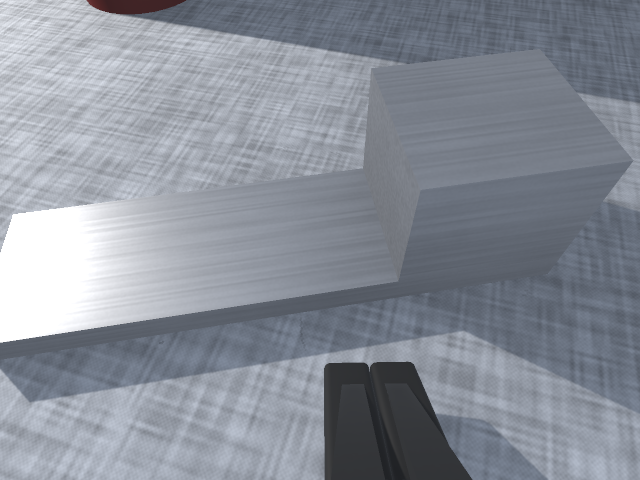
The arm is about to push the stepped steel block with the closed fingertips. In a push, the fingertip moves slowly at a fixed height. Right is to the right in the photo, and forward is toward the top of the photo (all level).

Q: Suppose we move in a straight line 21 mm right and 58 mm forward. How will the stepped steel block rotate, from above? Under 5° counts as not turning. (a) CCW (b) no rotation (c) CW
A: a

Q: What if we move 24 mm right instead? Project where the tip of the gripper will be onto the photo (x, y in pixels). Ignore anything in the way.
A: [468, 383]

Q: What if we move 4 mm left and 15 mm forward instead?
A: [348, 326]

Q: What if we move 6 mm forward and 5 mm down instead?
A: [366, 368]
